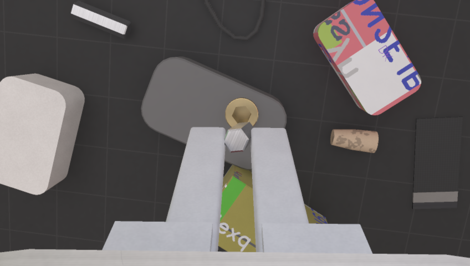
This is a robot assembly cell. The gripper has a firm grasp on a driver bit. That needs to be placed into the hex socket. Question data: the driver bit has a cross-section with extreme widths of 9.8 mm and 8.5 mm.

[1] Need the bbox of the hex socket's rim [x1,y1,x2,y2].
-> [232, 106, 250, 123]

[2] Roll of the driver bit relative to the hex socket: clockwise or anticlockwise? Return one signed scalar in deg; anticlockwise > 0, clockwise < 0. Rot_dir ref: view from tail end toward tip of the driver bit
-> 0.9

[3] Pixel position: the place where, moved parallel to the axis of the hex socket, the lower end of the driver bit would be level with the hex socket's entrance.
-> [247, 119]

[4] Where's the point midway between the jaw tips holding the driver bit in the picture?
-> [238, 137]

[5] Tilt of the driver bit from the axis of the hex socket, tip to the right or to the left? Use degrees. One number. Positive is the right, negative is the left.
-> 4.7

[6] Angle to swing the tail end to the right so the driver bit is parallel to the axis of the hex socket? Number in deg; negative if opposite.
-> 4.7

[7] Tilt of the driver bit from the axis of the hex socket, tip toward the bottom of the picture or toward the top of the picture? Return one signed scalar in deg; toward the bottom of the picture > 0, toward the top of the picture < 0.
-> 6.0

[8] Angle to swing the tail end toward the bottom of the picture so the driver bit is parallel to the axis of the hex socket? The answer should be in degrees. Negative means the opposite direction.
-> 6.0

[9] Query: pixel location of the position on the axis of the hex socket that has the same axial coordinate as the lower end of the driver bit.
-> [238, 126]

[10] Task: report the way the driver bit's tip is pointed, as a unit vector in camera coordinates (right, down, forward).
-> [0.14, -0.11, 0.98]

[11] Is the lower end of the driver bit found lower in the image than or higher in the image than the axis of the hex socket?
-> lower

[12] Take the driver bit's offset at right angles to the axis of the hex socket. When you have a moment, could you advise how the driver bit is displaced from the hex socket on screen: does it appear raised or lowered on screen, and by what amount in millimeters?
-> Lowered, 2.4 mm

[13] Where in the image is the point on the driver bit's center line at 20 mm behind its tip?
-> [239, 137]

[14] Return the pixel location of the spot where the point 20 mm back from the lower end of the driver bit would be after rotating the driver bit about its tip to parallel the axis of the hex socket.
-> [243, 142]

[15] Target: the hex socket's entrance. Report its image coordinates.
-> [241, 114]

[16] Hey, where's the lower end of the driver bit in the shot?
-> [245, 131]
